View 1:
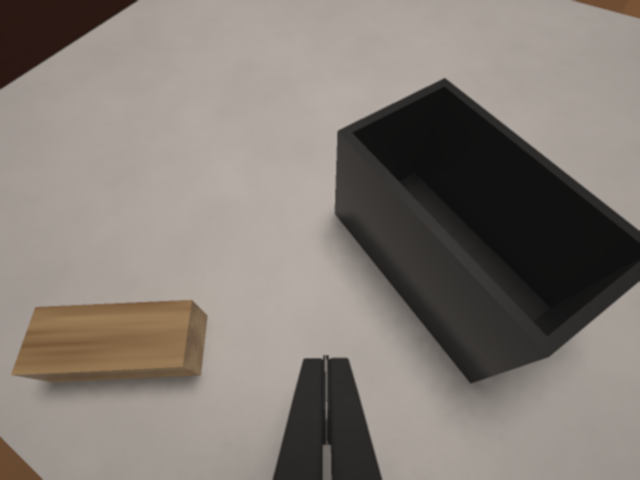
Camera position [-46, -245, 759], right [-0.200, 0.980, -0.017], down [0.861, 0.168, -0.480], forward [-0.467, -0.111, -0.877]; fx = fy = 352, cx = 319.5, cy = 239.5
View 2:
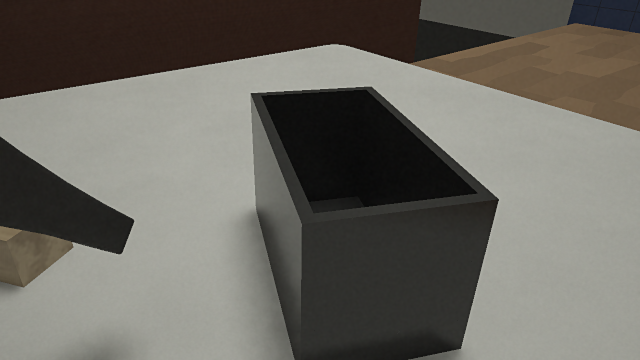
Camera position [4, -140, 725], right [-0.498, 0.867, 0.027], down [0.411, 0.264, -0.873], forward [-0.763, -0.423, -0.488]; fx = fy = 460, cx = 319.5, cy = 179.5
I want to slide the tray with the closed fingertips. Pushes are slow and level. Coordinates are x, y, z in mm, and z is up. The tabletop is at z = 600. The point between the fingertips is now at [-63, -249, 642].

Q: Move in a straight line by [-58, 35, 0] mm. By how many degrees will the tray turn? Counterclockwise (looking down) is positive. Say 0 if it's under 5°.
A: 0

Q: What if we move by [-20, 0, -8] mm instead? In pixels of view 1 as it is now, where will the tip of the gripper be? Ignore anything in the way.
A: [336, 315]

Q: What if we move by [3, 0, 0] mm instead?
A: [324, 379]

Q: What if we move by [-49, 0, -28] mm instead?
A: [346, 268]

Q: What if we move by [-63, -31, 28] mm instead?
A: [271, 146]

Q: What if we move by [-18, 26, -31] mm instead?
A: [396, 349]

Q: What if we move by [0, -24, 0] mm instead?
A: [252, 354]

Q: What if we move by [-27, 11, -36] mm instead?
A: [361, 323]
